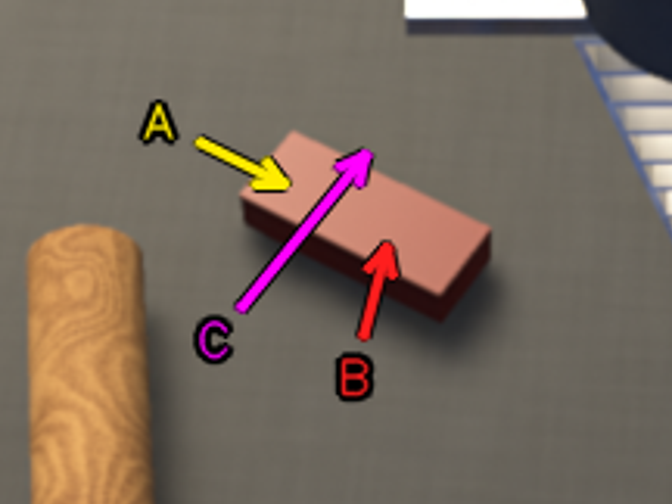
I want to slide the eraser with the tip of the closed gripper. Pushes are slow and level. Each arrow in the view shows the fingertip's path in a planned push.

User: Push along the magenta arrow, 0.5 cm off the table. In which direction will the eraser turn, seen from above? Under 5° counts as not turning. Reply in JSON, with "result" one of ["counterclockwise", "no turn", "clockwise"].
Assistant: {"result": "clockwise"}
